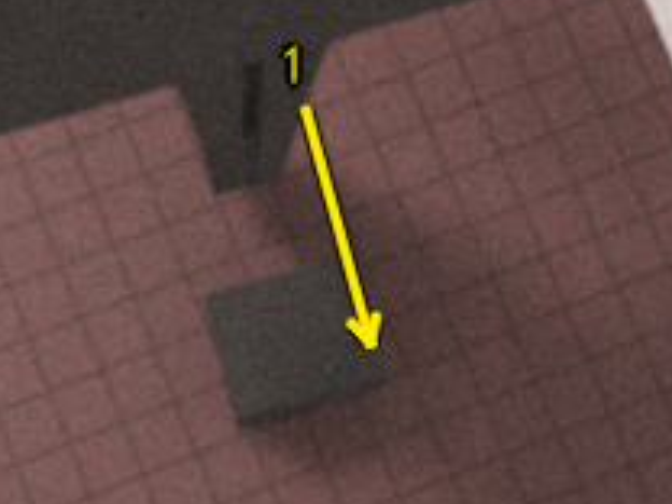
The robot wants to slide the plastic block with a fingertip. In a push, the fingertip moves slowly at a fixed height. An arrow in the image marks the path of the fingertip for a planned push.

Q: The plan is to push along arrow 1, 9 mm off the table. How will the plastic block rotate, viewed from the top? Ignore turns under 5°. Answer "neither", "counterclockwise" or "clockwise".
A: clockwise
